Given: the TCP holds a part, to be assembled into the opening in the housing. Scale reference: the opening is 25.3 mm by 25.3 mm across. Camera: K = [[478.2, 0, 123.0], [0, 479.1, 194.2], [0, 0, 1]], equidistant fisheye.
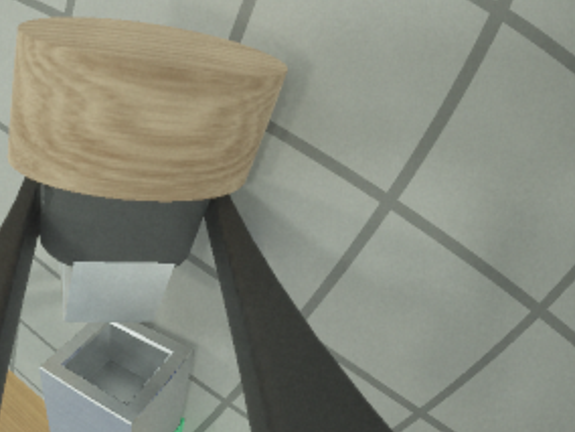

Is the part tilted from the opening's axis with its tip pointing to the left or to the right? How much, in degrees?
9 degrees left

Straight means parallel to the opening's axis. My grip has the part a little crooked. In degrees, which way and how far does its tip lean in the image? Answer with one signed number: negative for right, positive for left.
9°

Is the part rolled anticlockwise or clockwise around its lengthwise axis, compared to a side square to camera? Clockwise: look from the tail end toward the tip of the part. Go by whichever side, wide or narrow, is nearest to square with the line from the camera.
Anticlockwise

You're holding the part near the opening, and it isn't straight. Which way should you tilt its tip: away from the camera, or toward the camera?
toward

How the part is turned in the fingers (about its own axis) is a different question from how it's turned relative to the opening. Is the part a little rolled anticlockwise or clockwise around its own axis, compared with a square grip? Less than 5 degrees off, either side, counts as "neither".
Anticlockwise

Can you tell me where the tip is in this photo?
(103, 289)

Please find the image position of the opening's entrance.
(117, 359)

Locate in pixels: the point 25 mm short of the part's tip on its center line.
(118, 226)

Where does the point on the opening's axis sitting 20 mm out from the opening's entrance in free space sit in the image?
(118, 317)

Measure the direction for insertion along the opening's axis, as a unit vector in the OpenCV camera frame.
[-0.02, 0.86, 0.51]

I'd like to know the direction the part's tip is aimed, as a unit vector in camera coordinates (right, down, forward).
[-0.18, 0.78, 0.59]

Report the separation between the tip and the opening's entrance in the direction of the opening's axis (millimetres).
30.4

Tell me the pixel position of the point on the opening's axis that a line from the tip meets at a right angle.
(119, 292)

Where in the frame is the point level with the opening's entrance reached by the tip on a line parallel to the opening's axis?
(104, 356)
